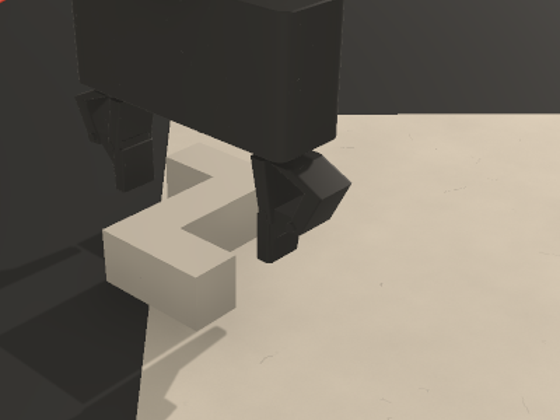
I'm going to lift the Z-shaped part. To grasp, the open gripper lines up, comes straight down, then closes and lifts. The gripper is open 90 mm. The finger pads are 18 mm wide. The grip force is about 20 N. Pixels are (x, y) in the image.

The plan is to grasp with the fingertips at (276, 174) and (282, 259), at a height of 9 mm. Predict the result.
It slips out as the fingers close.
